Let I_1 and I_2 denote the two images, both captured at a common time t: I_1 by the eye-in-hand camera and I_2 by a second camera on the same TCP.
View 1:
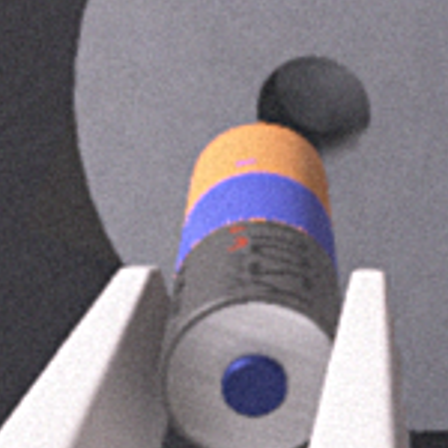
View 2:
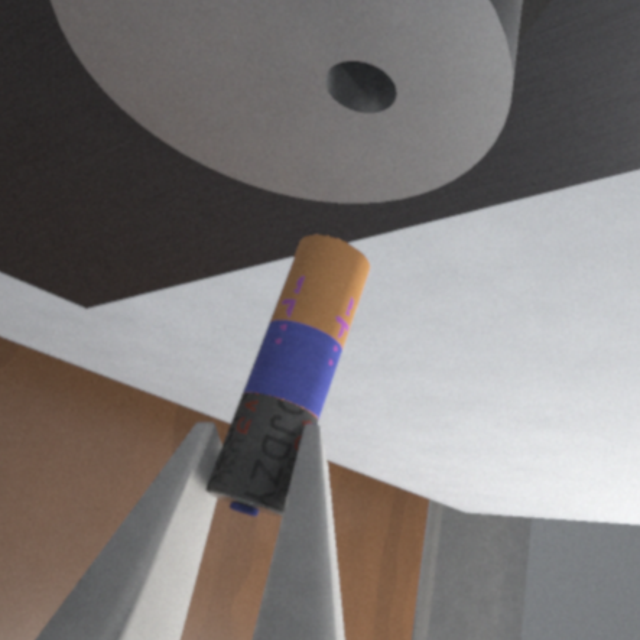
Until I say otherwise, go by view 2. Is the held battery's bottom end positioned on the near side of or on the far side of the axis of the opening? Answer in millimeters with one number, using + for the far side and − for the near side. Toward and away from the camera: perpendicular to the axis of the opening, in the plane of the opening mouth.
0

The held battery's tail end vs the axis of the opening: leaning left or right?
left

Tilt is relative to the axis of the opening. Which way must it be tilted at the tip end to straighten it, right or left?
left
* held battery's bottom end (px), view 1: (260, 187)
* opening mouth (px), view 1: (313, 111)
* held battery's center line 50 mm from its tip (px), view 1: (254, 382)
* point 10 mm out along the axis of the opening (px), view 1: (304, 128)
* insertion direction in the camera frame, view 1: [-0.08, -0.27, 0.96]
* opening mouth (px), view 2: (361, 88)
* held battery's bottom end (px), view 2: (335, 255)
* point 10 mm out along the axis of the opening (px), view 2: (353, 128)
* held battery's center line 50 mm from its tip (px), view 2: (245, 505)
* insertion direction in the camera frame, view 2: [0.13, -0.95, 0.29]
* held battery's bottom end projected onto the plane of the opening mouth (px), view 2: (367, 90)
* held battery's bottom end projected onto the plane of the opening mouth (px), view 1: (304, 108)

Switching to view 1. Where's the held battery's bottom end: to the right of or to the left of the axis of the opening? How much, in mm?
left, 1 mm

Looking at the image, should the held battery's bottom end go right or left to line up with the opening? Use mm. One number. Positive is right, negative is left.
1
